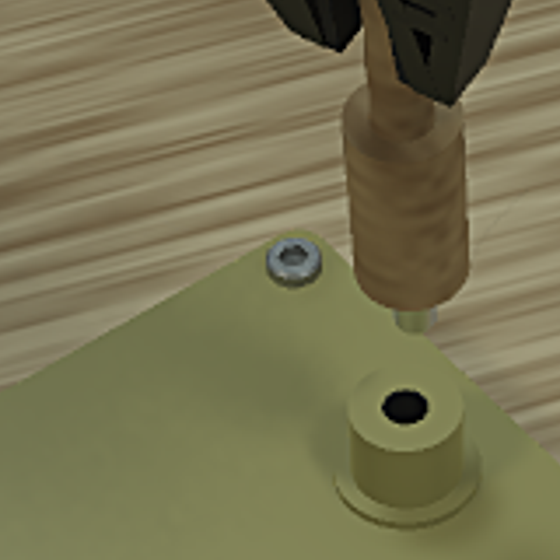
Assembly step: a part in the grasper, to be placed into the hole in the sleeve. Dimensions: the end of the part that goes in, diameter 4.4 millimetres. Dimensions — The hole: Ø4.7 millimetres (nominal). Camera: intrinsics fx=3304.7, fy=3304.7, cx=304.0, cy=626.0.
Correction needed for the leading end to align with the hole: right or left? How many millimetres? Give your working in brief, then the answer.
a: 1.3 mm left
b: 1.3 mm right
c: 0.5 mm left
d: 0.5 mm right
Leading end at (415,321), hole at (405,407)
Gap along the axis ≈ 15.0 mm
Pushed straight in, it lands at (417,413)
Its miss has a component of 11.8 px right
Scale that way ≈ 9.12 px/mm
Offset = 11.8 / 9.12 = 1.3 mm
Final answer: a

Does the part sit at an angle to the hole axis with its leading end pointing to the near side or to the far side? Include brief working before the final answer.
Leading end at (415,321)
30 mm back along its center line: (402,127)
If it were straight, that would be at (411,115)
The difference has a component of 11.2 px to the near side
At about 7.16 px/mm, that's 11.2 / 7.16 = 1.6 mm
Its back end leans asin(1.6 / 30) = 3° that way, so its leading end points to the far side
Final answer: Far side

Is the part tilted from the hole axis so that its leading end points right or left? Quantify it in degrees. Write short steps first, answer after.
Leading end at (415,321)
30 mm back along its center line: (402,127)
If it were straight, that would be at (411,115)
The difference has a component of 8.7 px left
At about 10.15 px/mm, that's 8.7 / 10.15 = 0.9 mm
Its back end leans asin(0.9 / 30) = 2° that way, so its leading end points right
Final answer: 2 deg right
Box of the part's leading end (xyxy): [397, 307, 433, 335]
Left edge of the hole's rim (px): (383,407)
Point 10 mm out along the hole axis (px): (403,346)
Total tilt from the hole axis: 3 deg
